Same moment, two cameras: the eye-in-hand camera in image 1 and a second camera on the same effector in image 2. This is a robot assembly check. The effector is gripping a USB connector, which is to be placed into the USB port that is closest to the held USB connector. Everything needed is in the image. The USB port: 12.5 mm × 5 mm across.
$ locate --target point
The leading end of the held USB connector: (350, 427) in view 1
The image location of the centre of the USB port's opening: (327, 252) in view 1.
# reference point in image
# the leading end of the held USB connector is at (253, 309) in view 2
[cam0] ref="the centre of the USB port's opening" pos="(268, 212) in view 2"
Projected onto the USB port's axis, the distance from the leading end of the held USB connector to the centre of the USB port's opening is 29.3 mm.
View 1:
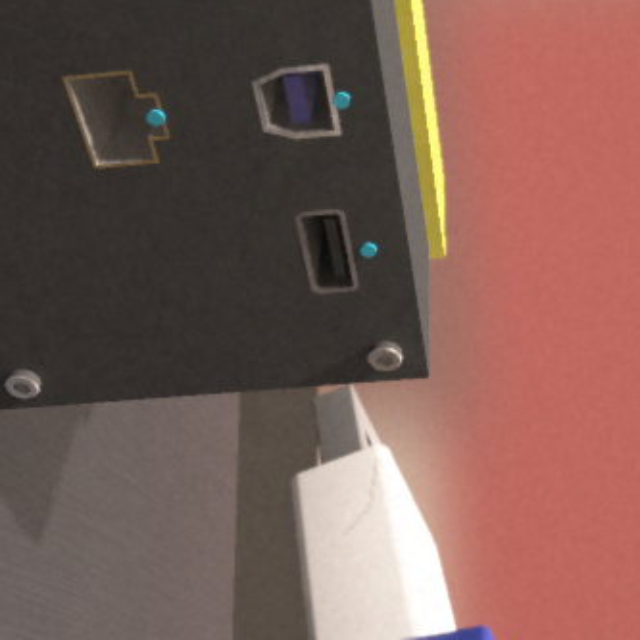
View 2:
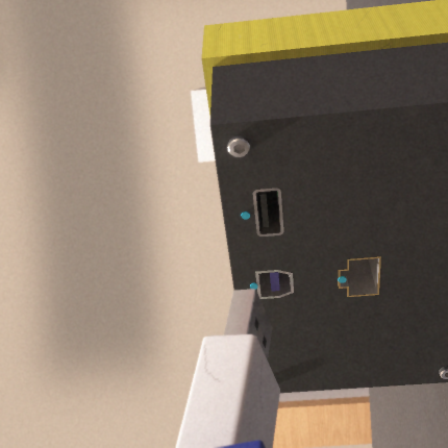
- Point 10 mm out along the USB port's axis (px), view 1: (322, 306)
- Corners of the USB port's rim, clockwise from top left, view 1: (300, 216), (339, 213), (353, 287), (316, 290)
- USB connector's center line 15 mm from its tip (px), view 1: (369, 536)
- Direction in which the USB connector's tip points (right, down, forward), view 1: [-0.17, -0.51, 0.84]
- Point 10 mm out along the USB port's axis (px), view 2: (271, 241)
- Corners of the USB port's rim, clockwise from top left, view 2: (255, 192), (277, 190), (281, 232), (260, 234)
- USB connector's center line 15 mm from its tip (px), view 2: (240, 377)
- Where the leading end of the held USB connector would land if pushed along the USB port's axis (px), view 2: (249, 214)
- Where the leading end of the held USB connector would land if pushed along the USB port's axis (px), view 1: (362, 250)

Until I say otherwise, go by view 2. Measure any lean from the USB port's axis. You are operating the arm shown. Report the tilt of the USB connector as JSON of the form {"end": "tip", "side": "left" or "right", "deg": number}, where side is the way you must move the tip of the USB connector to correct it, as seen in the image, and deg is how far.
{"end": "tip", "side": "left", "deg": 10.8}

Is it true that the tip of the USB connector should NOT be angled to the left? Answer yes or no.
no

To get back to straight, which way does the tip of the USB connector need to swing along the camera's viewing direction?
Away from the camera

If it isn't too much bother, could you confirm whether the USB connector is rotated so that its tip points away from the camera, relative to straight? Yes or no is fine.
No

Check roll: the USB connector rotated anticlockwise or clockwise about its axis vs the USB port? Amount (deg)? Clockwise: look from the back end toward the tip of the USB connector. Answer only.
11.2° anticlockwise

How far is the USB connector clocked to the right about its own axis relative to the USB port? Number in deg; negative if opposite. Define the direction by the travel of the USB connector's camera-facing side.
-11.2
